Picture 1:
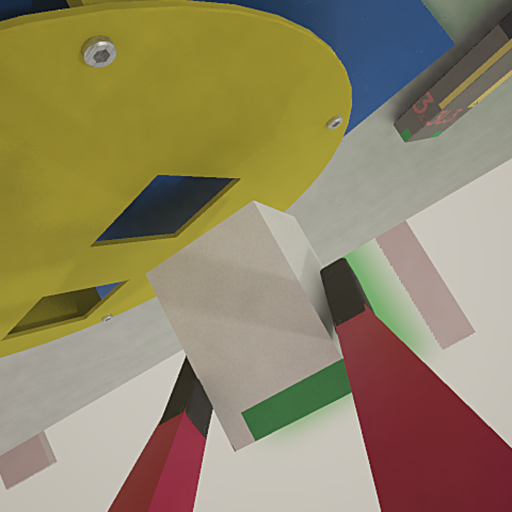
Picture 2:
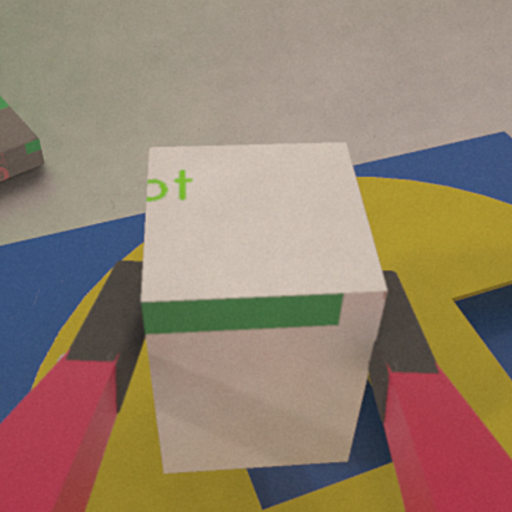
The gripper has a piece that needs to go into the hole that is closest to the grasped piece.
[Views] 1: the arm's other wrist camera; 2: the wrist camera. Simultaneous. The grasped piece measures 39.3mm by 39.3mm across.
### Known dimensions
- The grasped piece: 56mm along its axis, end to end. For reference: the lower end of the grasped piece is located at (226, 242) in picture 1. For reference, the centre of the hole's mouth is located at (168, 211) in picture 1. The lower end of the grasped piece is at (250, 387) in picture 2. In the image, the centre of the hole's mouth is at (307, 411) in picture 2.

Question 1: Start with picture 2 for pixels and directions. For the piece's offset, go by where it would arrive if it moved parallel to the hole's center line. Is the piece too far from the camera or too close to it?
Too close to the camera, by 10 mm.
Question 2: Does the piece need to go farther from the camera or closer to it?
Farther from the camera, by 10 mm.
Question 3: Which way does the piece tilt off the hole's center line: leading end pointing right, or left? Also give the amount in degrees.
0°
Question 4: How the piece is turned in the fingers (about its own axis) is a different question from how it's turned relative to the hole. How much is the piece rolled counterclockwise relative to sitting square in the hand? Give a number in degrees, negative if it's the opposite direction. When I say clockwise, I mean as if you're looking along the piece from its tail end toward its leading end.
6
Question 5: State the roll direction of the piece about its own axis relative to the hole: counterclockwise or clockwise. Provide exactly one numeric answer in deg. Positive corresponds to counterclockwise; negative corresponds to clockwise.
-16
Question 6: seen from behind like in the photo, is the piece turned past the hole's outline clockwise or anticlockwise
clockwise
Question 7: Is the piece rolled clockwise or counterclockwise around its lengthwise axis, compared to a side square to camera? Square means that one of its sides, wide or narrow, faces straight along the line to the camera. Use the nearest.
Counterclockwise
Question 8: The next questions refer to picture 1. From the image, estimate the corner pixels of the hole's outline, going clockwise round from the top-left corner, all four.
(157, 174), (241, 178), (176, 237), (89, 247)
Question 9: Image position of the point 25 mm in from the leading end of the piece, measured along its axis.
(263, 311)
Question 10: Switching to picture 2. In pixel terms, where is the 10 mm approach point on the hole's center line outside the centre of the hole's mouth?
(310, 390)
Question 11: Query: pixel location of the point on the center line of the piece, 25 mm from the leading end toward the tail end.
(252, 320)
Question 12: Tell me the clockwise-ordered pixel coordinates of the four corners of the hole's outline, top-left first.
(208, 371), (343, 331), (414, 454), (262, 510)
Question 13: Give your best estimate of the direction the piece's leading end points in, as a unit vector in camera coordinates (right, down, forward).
[-0.03, 0.73, 0.68]
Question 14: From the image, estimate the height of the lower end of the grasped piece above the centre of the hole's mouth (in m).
0.023
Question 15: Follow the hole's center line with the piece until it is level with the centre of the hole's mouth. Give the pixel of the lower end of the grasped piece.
(248, 439)
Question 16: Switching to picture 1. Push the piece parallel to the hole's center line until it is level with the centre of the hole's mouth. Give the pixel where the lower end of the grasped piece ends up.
(193, 182)
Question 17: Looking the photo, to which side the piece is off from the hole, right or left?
Right
